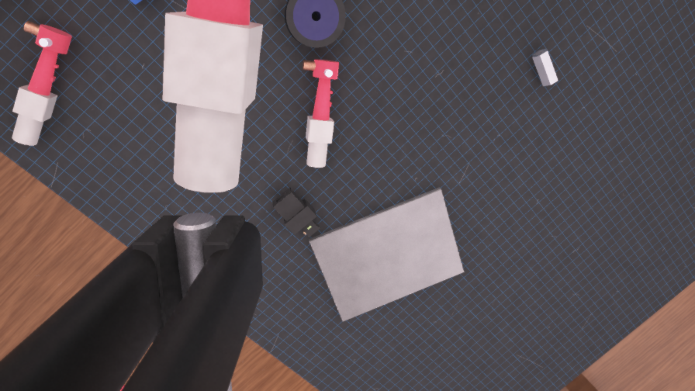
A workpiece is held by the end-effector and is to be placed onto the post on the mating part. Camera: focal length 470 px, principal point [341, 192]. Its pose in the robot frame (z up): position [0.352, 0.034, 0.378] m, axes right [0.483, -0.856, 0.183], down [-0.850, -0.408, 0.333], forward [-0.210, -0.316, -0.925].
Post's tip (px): [194, 218]
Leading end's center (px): [206, 180]
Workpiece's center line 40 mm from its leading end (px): [218, 11]
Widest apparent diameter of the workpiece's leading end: 65 px
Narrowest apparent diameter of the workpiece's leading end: 24 px
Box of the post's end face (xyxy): [176, 212, 211, 225]
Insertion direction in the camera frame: [0.00, 0.94, 0.33]
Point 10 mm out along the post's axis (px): [190, 180]
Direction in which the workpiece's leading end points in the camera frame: [-0.17, 0.91, 0.37]
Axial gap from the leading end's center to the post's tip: 8.8 mm
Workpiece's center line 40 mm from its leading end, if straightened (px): [189, 8]
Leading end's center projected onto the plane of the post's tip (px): [209, 213]
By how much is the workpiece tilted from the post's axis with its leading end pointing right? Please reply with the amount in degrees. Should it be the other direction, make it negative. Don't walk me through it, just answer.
-9
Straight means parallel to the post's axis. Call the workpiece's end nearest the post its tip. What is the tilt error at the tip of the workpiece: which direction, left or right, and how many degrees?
Left, 9°
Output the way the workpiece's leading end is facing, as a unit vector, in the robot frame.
[-0.94, -0.34, -0.07]
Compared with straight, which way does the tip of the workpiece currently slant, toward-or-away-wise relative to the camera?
Away from the camera
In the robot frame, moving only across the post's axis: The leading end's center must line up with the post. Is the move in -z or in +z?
+z
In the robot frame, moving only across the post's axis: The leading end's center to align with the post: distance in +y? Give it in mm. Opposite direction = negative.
+3.0
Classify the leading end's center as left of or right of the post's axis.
Right
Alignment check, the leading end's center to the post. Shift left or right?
Left
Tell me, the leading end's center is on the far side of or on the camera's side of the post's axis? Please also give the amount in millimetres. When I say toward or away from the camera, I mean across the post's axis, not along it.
Far side, 2.8 mm
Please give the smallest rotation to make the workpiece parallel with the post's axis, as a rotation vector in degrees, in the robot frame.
[-2, 4, 9]
